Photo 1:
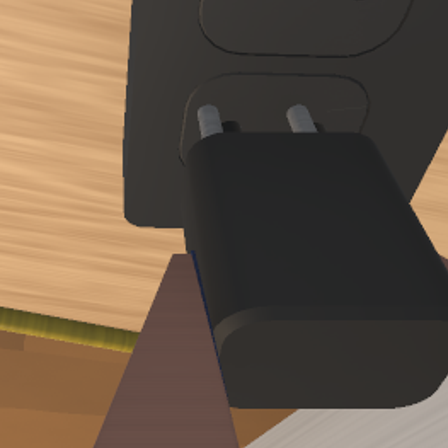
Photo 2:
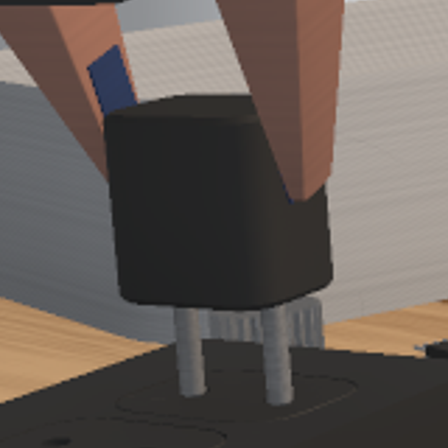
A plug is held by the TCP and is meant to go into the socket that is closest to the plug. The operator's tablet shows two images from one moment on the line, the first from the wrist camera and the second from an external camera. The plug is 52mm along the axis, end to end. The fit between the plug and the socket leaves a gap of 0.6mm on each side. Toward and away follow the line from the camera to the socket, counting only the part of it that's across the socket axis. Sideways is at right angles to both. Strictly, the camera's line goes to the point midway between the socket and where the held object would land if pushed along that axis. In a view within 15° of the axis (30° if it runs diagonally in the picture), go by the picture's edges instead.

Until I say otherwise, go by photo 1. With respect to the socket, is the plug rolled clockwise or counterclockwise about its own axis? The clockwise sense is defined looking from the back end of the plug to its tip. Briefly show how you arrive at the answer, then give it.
Across its tip, its midline runs from (197, 111) to (306, 111)
Matched to the socket, that would run from (197, 109) to (305, 112)
So it's rolled about 2° counterclockwise
So: counterclockwise
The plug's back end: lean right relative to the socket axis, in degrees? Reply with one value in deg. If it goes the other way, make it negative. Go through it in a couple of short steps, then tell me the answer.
Tip at (251, 111)
50 mm back along its center line: (329, 354)
If it were straight, that would be at (331, 355)
The difference has a component of 0.7 px left
At about 7.54 px/mm, that's 0.7 / 7.54 = 0.1 mm
Its back end leans asin(0.1 / 50) = 0° that way
So: 0
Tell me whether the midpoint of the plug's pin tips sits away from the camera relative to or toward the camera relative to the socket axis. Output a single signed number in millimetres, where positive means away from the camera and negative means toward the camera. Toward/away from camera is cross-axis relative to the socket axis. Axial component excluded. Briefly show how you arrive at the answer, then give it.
Photo 1: tip at (251, 111), socket at (271, 131)
Photo 2: tip at (236, 399), socket at (235, 395)
Let g be the gap along the axis, d the offset away from photo 1's camera, and s the offset to the right in photo 1
s ≈ -2.6 mm
In photo 1 it looks -5.1 mm out along the axis: 0.72 g + 0.7 d + 0.01 s = -5.1
In photo 2 it looks -0.8 mm out along the axis: 0.97 g + 0.23 d + 0.06 s = -0.8
Solving: g = 1.4 mm, d = -8.7 mm
So: -8.7
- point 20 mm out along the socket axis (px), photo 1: (297, 203)
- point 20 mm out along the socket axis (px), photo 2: (225, 284)
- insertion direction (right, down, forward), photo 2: [0.08, 0.98, 0.17]
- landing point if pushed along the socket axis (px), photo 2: (237, 407)
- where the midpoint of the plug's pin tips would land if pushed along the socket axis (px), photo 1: (250, 106)
